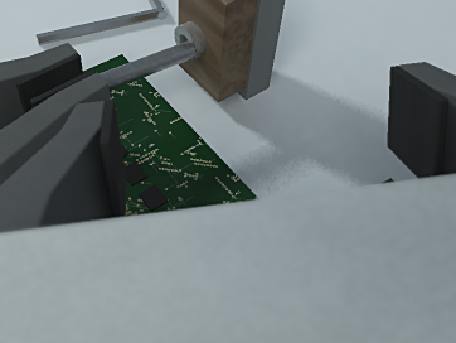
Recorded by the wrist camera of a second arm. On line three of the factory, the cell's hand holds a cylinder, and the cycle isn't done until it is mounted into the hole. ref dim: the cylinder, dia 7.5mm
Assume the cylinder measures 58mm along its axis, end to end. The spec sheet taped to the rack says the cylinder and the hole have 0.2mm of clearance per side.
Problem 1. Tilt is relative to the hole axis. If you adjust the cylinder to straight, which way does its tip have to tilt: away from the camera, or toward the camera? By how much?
Away from the camera, 4 degrees
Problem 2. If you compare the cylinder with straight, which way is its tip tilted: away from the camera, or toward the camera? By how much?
Toward the camera, 4 degrees
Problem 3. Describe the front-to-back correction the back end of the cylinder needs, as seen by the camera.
Leaning toward the camera
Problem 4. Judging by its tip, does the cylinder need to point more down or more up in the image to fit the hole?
up
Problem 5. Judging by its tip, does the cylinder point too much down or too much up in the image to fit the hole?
down
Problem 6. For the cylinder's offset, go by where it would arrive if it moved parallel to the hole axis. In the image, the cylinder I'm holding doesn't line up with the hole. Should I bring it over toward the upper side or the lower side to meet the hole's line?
upper
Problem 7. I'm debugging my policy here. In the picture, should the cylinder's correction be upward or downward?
Upward
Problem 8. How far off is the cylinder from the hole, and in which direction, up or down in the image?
3.4 mm down
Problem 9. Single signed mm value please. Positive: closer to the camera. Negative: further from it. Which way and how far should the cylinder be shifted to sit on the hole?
-4.4
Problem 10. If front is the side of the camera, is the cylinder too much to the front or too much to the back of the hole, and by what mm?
Too much to the front, 4.4 mm.
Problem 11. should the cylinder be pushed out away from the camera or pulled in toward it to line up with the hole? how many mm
pushed out away from the camera, 4.4 mm
